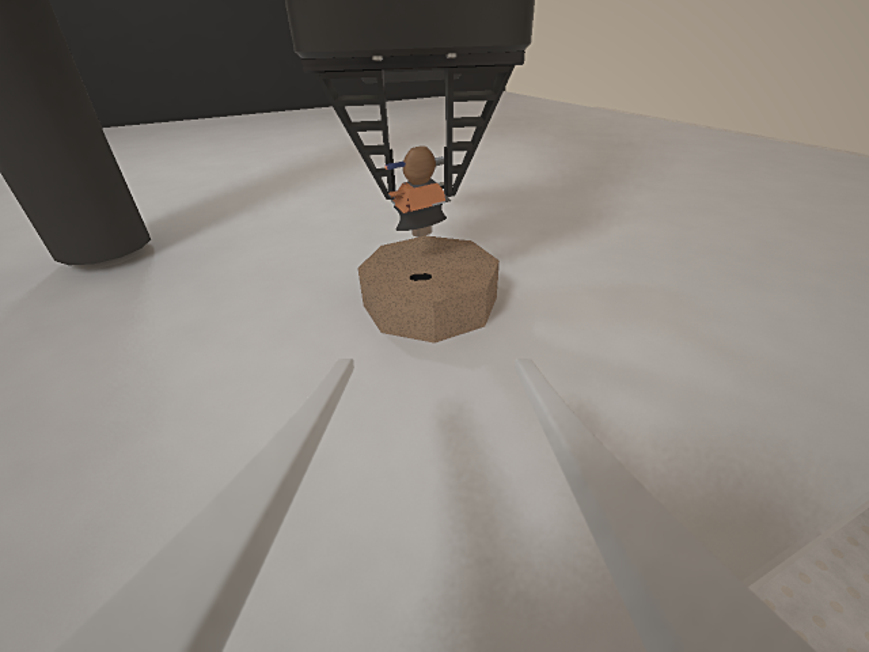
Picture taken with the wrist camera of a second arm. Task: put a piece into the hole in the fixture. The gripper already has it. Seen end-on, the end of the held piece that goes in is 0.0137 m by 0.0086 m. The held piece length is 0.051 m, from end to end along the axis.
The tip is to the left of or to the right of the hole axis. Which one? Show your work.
Tip at (422, 232), hole at (420, 277)
Gap along the axis ≈ 20.0 mm
Pushed straight in, it lands at (423, 261)
Its miss has a component of 3.5 px to the right
Scale that way ≈ 1.57 px/mm
Offset = 3.5 / 1.57 = 2.2 mm
So: Right
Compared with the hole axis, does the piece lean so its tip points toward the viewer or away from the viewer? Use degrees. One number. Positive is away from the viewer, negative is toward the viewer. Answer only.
5
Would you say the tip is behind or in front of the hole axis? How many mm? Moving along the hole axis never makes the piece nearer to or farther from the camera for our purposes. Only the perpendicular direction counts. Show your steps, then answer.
Tip at (422, 232), hole at (420, 277)
Gap along the axis ≈ 20.0 mm
Pushed straight in, it lands at (423, 261)
Its miss has a component of 15.3 px away from the viewer
Scale that way ≈ 0.74 px/mm
Offset = 15.3 / 0.74 = 20.7 mm
So: 20.7 mm behind
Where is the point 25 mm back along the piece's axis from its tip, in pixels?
(420, 194)
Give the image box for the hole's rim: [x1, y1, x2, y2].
[409, 273, 432, 280]
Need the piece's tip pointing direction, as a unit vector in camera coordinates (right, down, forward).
[0.02, 0.75, 0.66]
